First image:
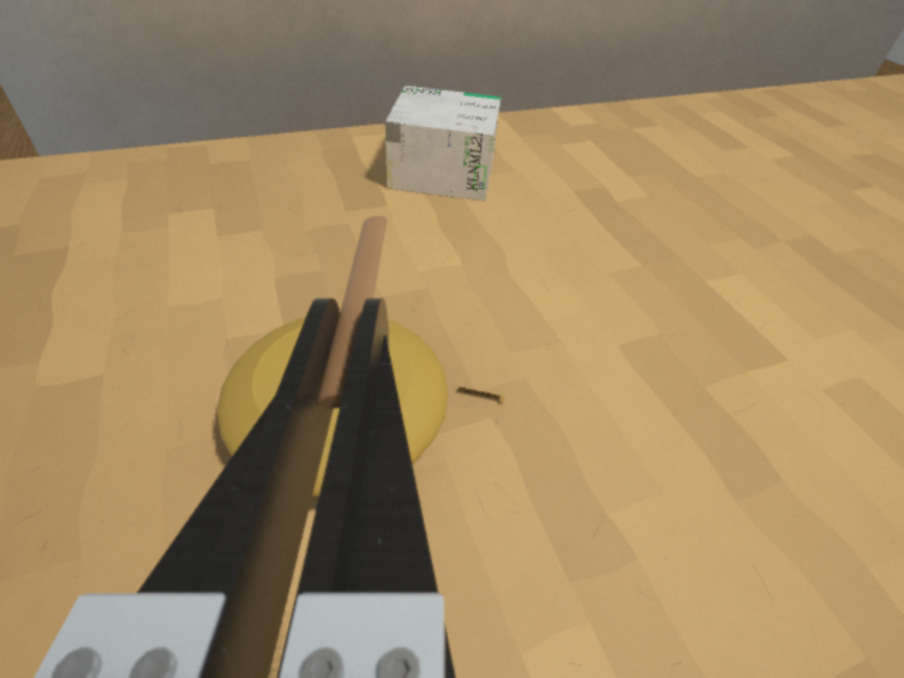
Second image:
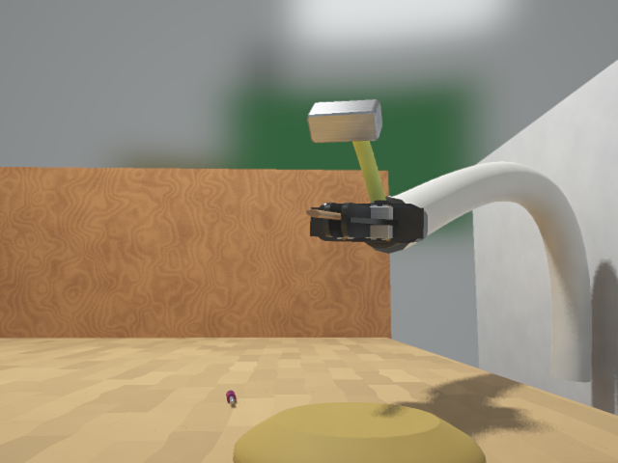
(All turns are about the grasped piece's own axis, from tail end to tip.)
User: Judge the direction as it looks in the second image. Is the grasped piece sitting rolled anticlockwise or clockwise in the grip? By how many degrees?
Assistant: 14° clockwise
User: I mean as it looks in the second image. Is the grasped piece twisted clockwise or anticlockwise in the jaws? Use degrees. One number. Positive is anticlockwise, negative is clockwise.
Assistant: -14
